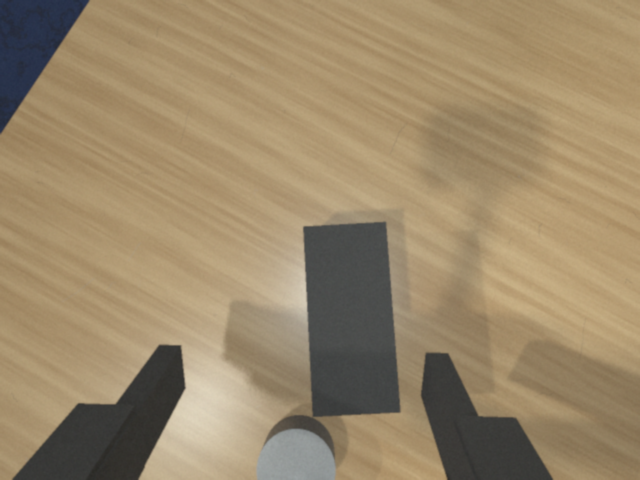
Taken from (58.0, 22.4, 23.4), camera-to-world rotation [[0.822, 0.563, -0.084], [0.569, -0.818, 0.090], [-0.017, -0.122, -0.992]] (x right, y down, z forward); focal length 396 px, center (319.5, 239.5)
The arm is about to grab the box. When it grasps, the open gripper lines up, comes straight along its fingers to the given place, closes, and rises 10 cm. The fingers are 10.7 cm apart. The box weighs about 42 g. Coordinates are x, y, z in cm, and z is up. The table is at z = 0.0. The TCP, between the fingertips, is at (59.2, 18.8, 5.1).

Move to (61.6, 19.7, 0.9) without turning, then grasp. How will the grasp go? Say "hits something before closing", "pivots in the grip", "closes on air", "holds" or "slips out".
holds

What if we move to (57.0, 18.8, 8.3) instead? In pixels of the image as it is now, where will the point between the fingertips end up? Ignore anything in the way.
(249, 351)

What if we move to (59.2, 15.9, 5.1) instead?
(265, 425)
